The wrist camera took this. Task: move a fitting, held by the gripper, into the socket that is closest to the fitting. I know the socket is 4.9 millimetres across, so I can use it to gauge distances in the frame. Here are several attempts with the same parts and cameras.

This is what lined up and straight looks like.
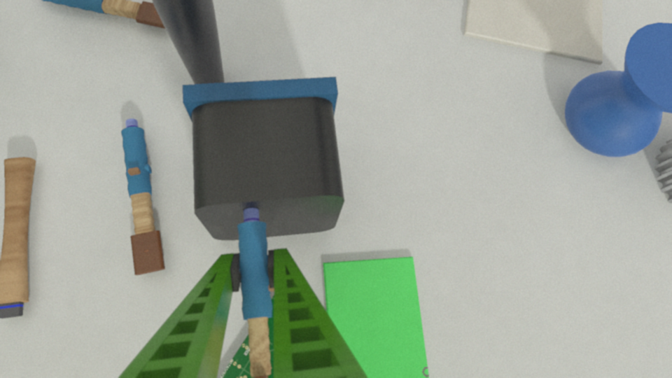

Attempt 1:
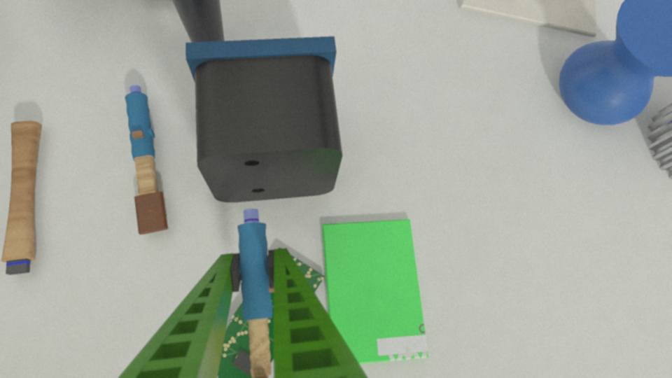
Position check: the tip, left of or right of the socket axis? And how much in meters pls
Left, 0.0013 m

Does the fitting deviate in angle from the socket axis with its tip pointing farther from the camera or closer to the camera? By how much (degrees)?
Closer, 2 degrees

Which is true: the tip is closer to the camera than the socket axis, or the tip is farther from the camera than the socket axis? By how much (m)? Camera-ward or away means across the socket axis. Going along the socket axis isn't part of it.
Closer, 0.0004 m

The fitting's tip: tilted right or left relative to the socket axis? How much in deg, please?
0 degrees

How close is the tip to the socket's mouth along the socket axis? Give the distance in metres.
0.0159 m

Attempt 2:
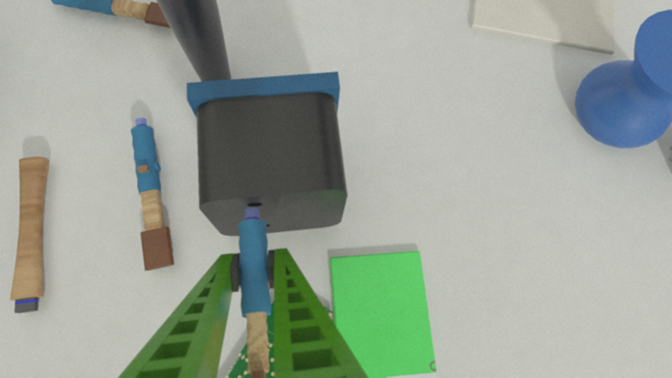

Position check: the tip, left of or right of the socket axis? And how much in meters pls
Left, 0.0010 m

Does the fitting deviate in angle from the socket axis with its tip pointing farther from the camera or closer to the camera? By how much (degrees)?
Farther, 8 degrees

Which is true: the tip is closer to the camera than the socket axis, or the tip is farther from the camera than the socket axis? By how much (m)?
Farther, 0.0012 m

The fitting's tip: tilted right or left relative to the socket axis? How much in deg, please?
Right, 1 degree

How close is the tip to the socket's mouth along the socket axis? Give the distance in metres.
0.0014 m

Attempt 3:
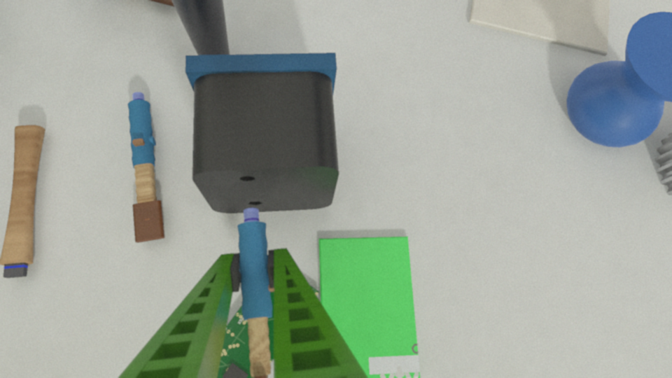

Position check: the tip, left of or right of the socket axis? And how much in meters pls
Right, 0.0009 m

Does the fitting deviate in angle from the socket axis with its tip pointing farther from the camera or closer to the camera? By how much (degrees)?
Farther, 1 degree

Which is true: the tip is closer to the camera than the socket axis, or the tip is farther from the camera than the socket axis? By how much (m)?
Closer, 0.0011 m

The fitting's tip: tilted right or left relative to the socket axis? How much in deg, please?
Left, 2 degrees

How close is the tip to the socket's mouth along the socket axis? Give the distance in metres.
0.0109 m

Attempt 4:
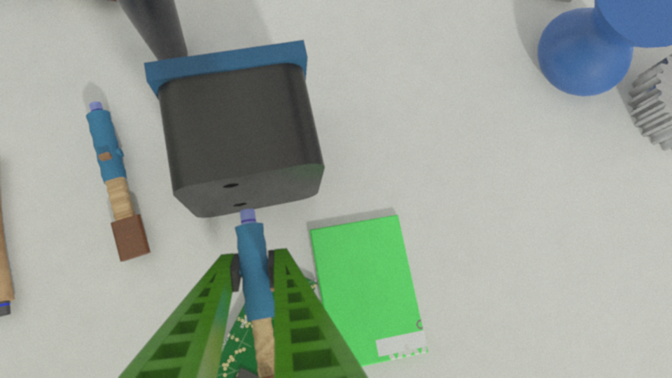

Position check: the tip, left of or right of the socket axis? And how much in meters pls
Right, 0.0035 m

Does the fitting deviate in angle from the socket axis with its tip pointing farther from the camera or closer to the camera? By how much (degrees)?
Farther, 1 degree

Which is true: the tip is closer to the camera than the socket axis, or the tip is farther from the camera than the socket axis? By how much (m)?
Farther, 0.0027 m

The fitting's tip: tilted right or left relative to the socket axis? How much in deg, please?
Right, 3 degrees

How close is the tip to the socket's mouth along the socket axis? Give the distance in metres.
0.0081 m

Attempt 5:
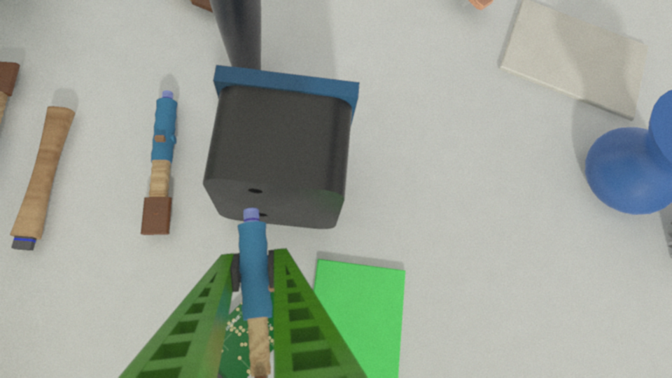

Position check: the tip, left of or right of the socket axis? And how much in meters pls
Left, 0.0005 m

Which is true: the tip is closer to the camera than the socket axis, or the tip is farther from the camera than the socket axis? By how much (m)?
Closer, 0.0055 m

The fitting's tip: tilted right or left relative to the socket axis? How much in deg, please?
Left, 12 degrees

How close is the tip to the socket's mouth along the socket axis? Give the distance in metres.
0.0083 m

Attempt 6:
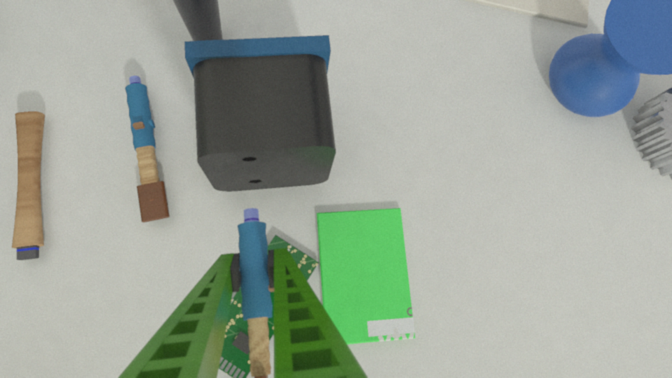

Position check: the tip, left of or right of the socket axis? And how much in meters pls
Left, 0.0006 m

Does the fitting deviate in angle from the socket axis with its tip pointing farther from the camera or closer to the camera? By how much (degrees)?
Farther, 4 degrees

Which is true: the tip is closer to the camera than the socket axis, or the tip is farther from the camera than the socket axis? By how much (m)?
Closer, 0.0079 m

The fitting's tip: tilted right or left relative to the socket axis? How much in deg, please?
0 degrees

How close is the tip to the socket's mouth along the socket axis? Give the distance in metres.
0.0194 m

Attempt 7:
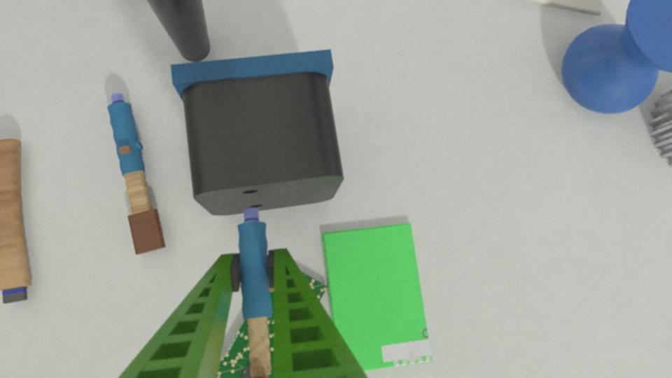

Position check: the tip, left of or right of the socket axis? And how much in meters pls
Left, 0.0005 m

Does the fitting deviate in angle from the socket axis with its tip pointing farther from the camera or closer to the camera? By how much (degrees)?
Farther, 7 degrees

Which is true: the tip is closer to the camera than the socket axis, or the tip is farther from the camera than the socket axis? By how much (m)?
Farther, 0.0025 m

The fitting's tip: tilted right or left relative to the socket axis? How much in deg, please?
Right, 3 degrees

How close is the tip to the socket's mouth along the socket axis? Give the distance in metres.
0.0054 m
